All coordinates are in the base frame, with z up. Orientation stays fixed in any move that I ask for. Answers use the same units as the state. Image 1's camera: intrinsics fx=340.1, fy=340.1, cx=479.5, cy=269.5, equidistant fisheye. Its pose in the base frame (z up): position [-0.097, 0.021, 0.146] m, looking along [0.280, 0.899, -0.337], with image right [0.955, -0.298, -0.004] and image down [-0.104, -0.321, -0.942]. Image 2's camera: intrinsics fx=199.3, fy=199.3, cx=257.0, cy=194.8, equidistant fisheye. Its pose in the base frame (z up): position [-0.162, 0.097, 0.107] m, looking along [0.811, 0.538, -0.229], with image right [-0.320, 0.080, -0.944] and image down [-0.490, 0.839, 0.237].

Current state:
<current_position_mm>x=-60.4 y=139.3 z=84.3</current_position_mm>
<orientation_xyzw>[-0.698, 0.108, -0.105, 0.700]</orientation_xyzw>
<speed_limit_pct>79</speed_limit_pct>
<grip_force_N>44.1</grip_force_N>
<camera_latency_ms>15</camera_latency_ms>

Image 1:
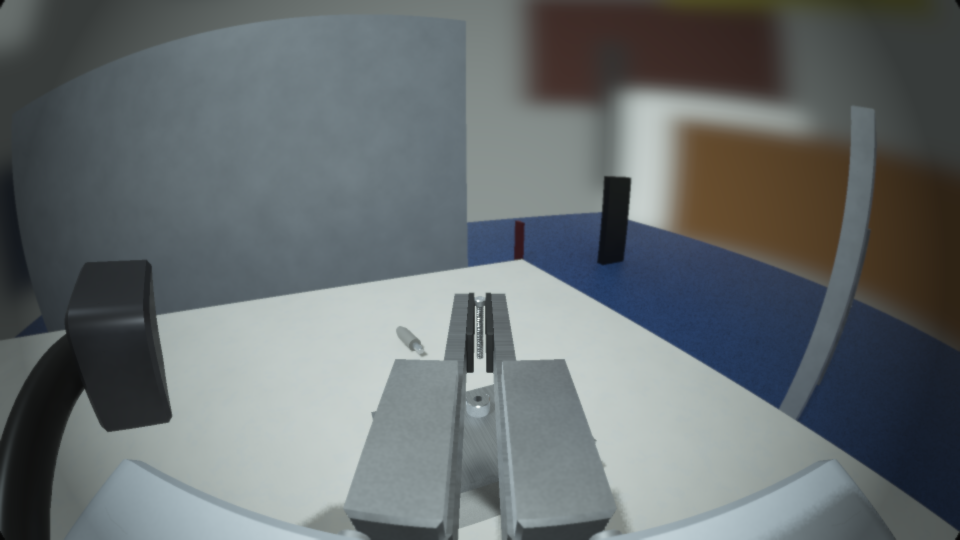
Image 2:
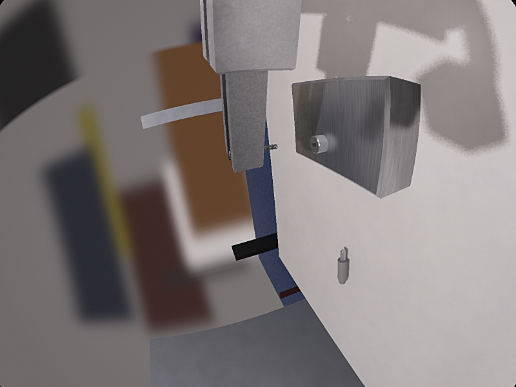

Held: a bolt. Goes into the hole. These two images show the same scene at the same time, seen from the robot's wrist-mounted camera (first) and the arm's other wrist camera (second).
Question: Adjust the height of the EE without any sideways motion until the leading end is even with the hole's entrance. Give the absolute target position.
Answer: x=-60.4 y=139.3 z=58.8
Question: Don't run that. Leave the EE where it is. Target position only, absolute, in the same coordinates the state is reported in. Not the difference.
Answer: x=-60.4 y=139.3 z=84.3
